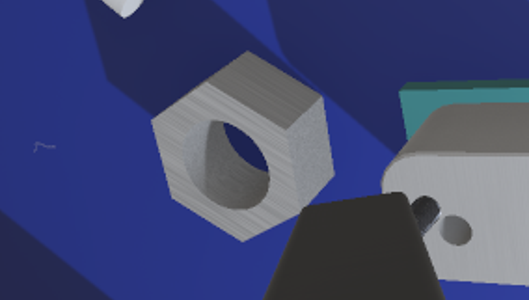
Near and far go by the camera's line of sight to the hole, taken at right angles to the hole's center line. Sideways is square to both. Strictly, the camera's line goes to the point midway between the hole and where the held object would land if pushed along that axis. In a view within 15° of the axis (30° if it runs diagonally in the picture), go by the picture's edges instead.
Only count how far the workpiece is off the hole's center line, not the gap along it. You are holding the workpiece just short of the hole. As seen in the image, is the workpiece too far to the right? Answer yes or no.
No
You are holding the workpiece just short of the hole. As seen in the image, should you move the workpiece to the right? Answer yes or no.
Yes
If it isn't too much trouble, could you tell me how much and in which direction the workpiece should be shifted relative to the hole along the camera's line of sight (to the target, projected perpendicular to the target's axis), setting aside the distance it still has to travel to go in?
9.6 mm away from the camera
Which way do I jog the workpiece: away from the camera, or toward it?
away
